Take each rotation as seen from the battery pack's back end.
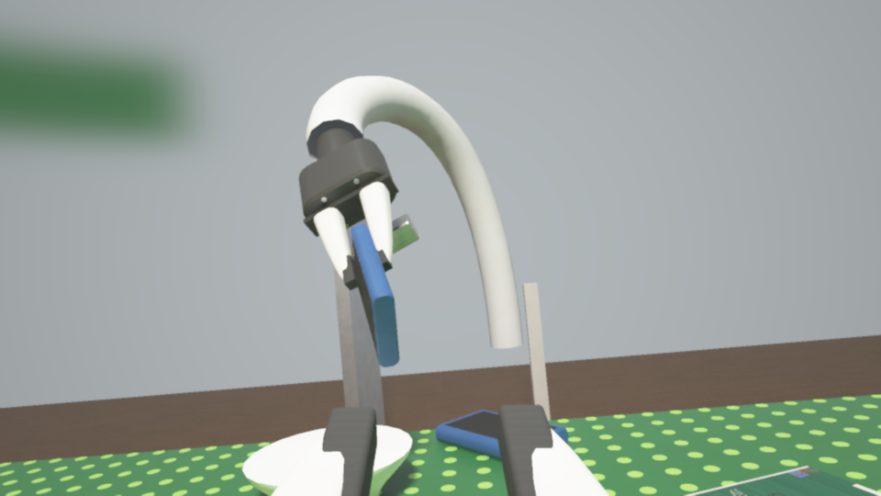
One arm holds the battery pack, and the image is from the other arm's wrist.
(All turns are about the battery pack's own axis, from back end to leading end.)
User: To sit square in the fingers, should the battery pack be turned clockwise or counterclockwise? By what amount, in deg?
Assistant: clockwise, 25°
